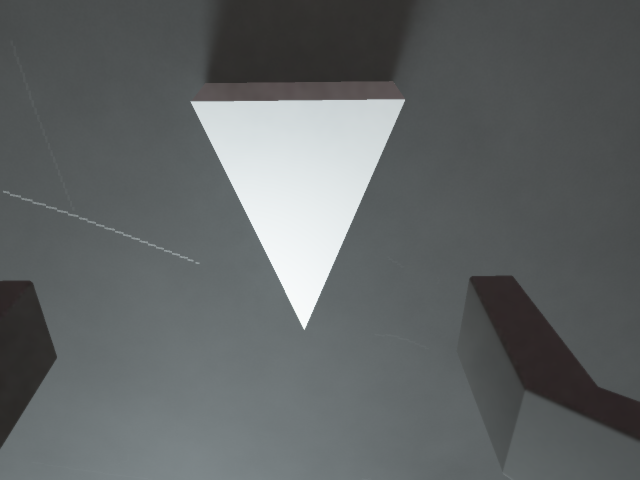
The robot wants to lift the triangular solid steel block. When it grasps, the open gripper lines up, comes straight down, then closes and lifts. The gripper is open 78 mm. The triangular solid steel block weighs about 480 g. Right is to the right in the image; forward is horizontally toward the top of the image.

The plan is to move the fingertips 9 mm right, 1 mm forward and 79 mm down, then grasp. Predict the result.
It's held firmly, and lifts cleanly.

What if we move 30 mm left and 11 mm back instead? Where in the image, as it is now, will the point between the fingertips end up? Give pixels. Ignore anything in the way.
(104, 364)

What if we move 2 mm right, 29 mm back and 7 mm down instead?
(274, 400)

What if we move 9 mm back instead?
(259, 357)

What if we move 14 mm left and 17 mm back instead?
(190, 387)
